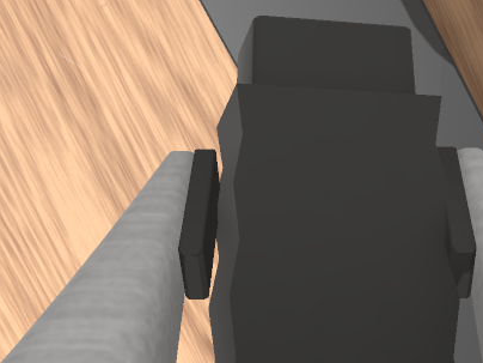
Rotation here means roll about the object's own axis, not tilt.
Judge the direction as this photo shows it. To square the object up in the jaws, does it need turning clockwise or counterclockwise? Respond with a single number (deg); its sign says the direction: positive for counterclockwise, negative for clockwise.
14

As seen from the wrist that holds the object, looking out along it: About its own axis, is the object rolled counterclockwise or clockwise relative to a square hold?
clockwise

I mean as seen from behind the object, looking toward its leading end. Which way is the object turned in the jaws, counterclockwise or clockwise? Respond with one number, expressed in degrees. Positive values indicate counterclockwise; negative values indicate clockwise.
-14
